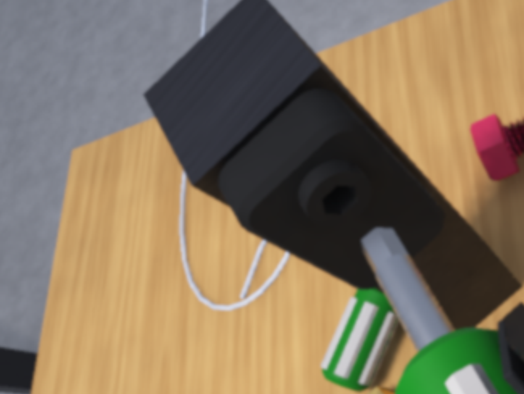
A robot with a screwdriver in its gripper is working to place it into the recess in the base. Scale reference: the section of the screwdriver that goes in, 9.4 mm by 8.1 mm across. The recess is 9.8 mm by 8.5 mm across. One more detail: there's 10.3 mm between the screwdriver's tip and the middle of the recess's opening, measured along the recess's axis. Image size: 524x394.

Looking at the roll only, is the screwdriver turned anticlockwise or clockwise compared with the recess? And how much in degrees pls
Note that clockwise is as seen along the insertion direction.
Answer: anticlockwise, 2°

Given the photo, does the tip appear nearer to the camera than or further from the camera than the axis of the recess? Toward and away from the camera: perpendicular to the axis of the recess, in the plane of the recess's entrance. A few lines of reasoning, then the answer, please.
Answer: Tip at (377, 239), recess at (340, 200)
Gap along the axis ≈ 10.3 mm
Pushed straight in, it lands at (357, 211)
Its miss has a component of 19.2 px further from the camera
Scale that way ≈ 2.78 px/mm
Offset = 19.2 / 2.78 = 6.9 mm
Answer: further
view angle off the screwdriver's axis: 51°
